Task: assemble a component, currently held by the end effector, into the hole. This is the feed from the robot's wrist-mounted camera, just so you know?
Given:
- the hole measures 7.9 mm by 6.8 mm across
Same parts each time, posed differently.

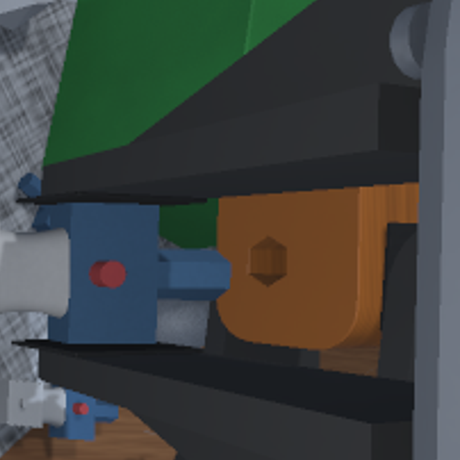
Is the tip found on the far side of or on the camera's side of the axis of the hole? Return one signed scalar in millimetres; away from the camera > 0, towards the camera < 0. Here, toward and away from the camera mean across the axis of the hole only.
-2.0

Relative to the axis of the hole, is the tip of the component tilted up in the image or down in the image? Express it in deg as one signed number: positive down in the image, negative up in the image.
0

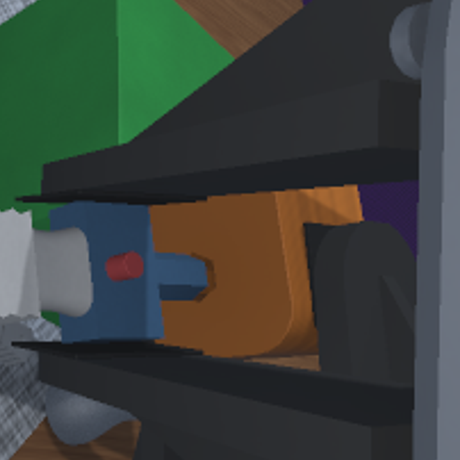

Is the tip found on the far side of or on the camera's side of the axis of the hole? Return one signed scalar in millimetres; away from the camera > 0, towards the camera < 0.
0.0

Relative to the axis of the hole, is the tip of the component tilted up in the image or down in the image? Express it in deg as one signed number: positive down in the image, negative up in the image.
0

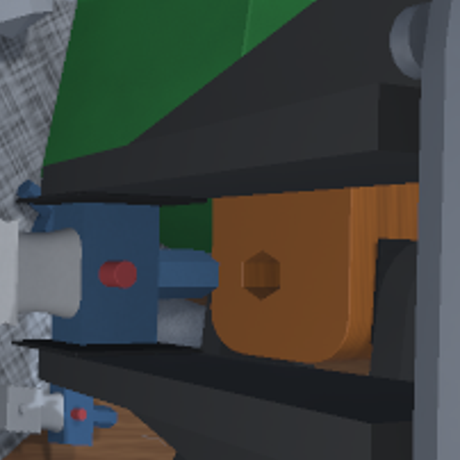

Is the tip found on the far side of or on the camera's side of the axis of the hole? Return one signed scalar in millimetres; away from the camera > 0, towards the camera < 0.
0.0

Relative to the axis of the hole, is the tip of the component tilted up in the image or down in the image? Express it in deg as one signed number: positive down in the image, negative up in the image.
0

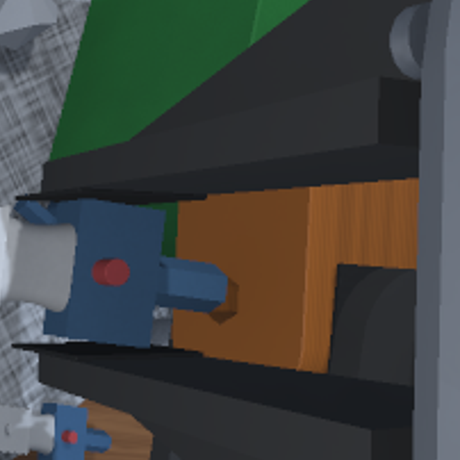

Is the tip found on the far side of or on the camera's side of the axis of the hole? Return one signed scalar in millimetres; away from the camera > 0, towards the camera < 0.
-0.2

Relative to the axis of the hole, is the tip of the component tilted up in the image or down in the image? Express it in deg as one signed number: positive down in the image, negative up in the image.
4

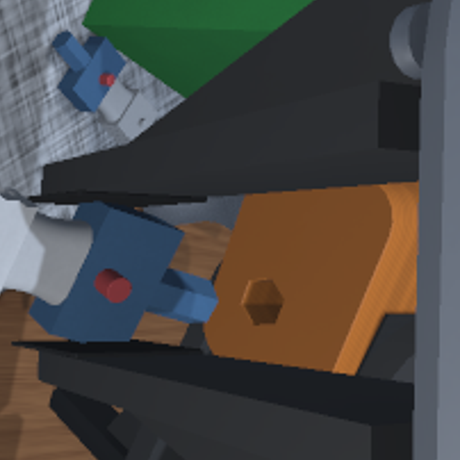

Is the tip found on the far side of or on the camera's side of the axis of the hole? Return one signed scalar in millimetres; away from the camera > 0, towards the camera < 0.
-0.1

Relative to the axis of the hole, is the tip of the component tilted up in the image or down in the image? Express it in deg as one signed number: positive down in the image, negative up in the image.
13

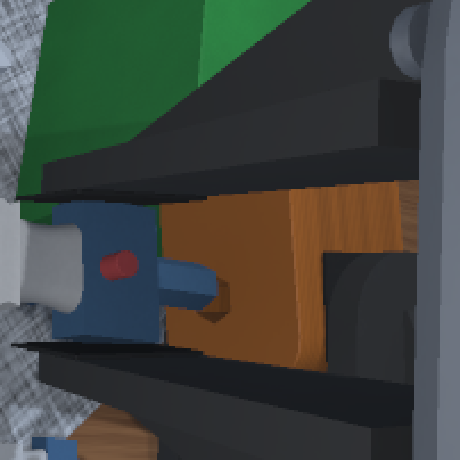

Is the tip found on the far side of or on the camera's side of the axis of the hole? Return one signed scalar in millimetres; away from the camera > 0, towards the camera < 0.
0.2

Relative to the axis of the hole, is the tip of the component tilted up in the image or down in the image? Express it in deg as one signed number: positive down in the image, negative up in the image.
6

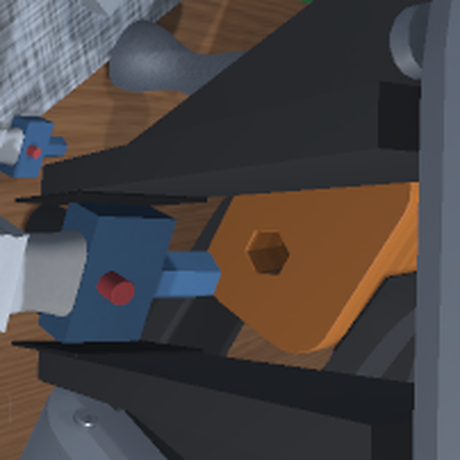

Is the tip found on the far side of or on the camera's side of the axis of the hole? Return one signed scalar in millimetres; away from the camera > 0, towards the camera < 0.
-2.0

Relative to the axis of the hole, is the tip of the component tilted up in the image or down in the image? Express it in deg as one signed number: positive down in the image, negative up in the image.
8

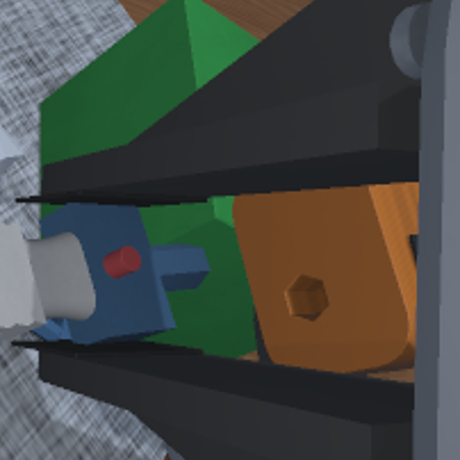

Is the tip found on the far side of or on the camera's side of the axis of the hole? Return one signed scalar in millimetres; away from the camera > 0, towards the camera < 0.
2.5

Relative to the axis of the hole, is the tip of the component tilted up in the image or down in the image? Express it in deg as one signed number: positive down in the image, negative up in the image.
-3
